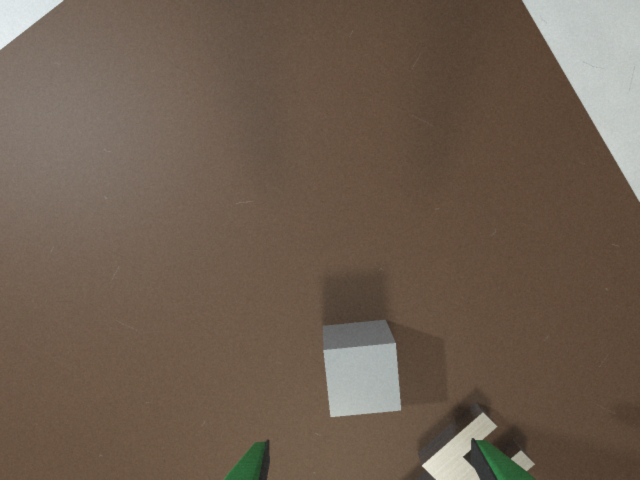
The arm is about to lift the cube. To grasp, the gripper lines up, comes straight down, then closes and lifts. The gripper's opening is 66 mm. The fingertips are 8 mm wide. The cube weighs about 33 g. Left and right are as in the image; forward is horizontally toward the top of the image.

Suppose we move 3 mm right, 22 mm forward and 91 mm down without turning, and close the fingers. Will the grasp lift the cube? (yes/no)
no

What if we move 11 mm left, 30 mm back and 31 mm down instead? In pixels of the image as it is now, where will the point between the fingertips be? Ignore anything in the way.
(333, 471)

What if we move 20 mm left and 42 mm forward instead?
(308, 326)

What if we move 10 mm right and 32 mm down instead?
(385, 401)

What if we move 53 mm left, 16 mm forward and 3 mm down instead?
(209, 401)

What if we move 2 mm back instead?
(370, 456)

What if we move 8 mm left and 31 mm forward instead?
(348, 361)

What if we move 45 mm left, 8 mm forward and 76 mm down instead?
(260, 340)
